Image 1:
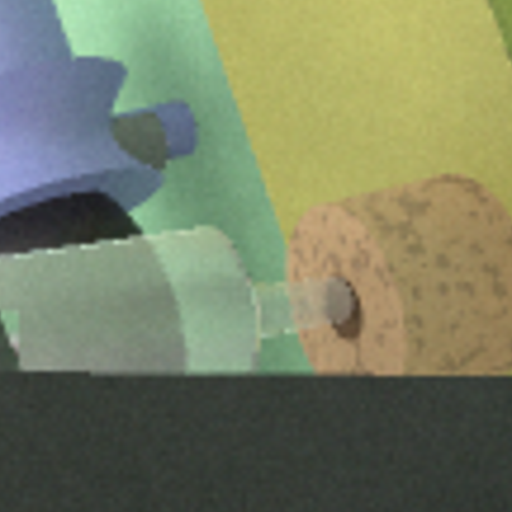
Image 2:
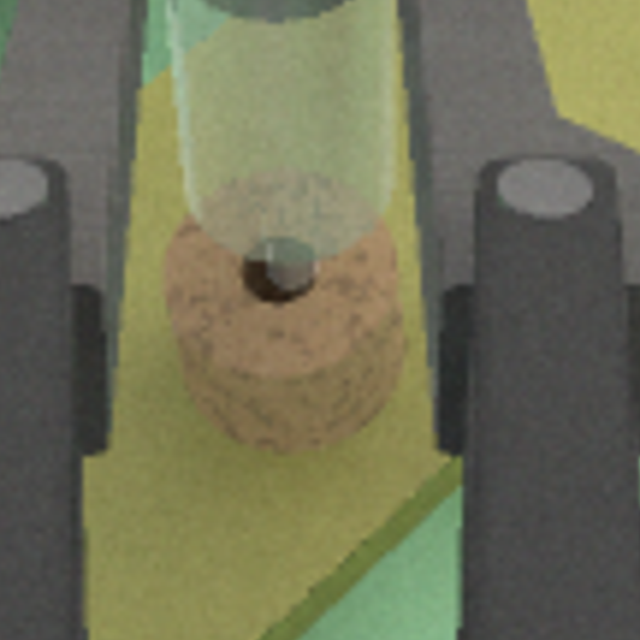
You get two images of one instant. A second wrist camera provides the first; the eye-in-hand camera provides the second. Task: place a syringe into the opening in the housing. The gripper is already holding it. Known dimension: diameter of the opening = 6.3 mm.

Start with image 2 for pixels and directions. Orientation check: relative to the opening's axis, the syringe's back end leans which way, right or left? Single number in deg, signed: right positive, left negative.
+3.7
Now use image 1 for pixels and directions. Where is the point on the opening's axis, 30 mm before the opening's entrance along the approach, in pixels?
(36, 387)
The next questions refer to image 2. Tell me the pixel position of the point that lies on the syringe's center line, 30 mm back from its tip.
(280, 21)
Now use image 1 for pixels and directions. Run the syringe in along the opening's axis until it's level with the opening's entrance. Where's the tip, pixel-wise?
(345, 297)
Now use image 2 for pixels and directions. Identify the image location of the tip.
(293, 269)
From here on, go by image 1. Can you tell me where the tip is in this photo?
(342, 298)
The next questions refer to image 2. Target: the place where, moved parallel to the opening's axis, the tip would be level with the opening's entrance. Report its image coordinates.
(293, 271)
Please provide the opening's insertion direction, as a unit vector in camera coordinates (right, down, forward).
[0.09, 0.65, 0.75]
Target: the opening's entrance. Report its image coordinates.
(279, 269)
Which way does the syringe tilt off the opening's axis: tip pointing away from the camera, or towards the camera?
Towards
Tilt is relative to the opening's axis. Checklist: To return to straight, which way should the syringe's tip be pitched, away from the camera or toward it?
The tip should be pitched 4.4° away from the camera.
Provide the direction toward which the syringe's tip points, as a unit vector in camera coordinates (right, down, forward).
[0.04, 0.71, 0.70]
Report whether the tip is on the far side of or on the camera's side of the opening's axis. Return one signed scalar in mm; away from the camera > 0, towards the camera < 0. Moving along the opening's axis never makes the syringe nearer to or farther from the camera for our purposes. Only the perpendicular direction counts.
-0.4
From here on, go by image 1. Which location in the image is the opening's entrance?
(342, 307)
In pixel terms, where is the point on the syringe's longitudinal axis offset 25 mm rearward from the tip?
(77, 339)
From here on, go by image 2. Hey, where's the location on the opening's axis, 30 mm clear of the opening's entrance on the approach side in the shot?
(242, 50)
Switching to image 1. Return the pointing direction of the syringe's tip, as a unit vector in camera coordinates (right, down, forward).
[0.97, -0.15, 0.21]
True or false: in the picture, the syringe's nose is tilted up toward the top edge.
False
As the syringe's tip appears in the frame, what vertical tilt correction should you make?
Tip tilted up
